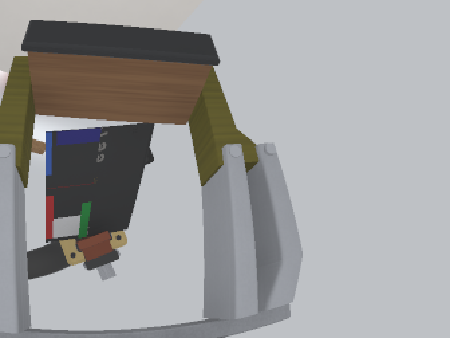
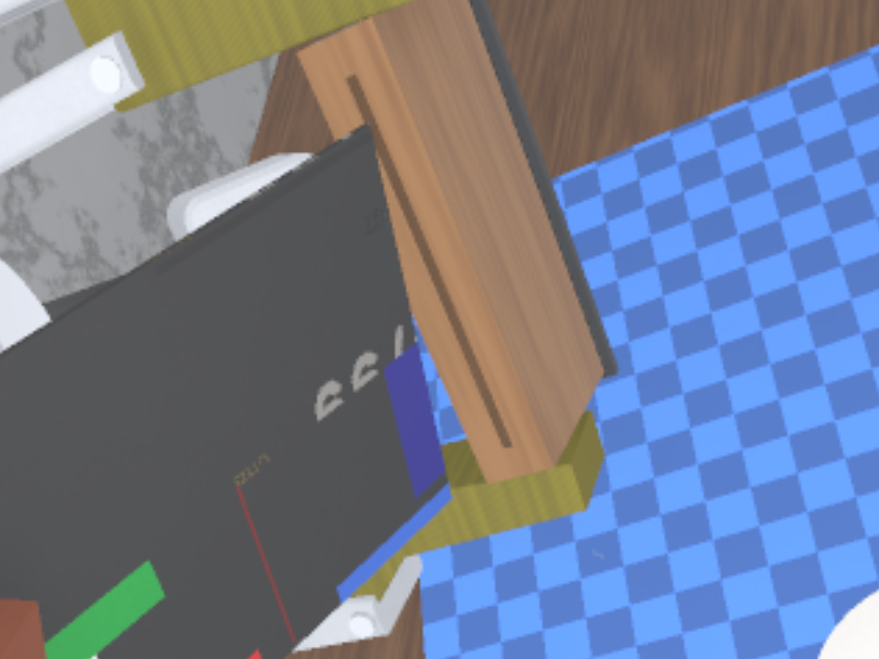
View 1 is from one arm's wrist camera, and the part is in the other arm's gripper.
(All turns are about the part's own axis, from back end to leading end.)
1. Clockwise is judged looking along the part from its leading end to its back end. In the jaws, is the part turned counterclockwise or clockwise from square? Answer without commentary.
Clockwise
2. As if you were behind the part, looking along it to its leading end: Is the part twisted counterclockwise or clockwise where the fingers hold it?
Counterclockwise
